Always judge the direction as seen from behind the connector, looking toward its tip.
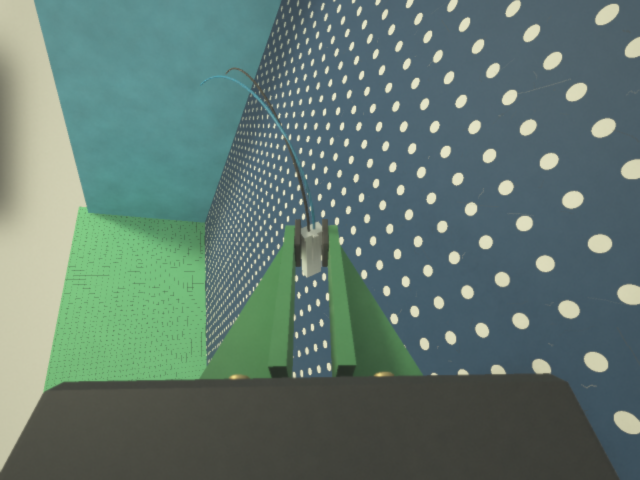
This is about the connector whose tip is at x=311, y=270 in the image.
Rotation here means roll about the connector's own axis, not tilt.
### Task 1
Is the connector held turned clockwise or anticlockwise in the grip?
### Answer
anticlockwise

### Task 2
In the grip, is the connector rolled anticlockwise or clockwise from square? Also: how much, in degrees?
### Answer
anticlockwise, 29 deg

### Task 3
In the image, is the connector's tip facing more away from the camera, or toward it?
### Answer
away
